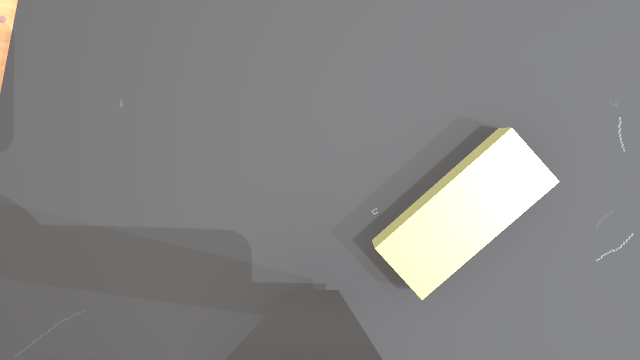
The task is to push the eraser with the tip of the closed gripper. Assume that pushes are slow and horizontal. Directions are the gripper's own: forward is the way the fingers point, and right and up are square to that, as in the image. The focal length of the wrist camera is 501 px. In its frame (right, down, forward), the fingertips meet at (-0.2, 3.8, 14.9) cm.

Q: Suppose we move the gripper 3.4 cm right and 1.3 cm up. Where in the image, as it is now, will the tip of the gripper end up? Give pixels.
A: (430, 267)

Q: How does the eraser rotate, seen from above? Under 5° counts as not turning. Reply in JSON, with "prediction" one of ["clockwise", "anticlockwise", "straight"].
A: {"prediction": "anticlockwise"}

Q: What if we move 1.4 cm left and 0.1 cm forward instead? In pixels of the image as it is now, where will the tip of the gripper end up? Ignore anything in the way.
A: (267, 305)

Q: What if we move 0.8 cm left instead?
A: (286, 307)
